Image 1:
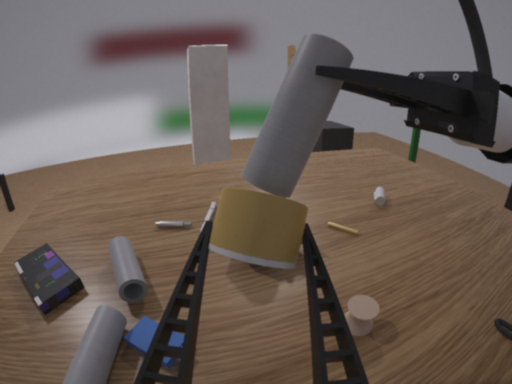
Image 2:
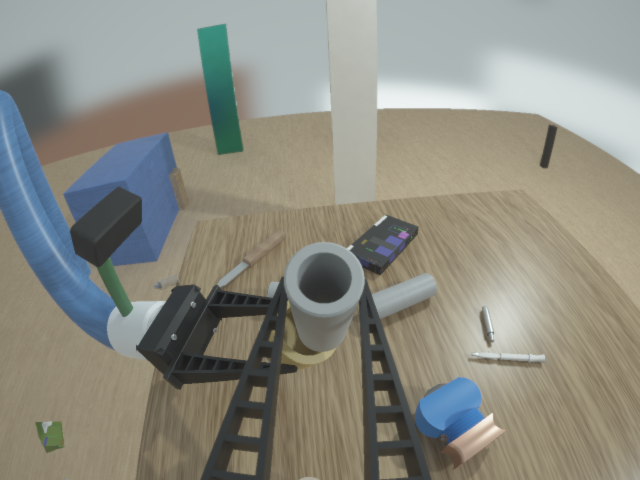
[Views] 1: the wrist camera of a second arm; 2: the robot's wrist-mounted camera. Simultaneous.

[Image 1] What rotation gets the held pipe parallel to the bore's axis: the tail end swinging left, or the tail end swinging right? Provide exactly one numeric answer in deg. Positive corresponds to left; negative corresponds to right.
11.8
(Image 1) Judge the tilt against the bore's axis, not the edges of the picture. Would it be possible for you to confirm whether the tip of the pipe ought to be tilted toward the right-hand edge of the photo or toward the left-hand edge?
It ought to be tilted toward the right-hand edge.
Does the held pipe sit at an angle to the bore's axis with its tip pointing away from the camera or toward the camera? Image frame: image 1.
away
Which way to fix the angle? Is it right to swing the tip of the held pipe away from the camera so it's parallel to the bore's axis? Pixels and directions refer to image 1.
no
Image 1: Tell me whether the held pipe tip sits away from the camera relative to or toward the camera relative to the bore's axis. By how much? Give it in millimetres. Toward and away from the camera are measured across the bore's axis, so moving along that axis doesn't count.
away, 5.9 mm
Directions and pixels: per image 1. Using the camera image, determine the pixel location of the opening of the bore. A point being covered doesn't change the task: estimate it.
(265, 199)
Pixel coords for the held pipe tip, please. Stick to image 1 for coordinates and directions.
(266, 184)
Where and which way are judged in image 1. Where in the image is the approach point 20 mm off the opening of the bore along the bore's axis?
(273, 162)
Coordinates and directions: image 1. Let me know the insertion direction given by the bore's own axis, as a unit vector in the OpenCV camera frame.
[-0.22, 0.96, -0.14]
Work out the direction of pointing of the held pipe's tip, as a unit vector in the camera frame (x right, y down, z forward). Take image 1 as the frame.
[-0.40, 0.88, 0.25]
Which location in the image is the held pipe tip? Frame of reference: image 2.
(322, 327)
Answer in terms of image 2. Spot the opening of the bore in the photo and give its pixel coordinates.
(307, 328)
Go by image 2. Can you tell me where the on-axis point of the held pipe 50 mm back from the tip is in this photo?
(323, 303)
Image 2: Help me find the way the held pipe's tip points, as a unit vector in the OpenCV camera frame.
[0.00, 0.47, 0.88]
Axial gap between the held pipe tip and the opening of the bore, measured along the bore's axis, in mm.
8.6 mm
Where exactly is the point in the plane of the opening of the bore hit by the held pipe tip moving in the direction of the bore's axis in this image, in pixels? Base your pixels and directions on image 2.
(315, 331)
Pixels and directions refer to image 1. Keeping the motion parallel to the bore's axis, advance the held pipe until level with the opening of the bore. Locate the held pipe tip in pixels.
(262, 200)
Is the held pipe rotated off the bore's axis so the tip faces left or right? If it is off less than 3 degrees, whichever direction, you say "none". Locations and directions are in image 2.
right
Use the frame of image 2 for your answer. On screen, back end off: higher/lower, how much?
Lower, 3.8°
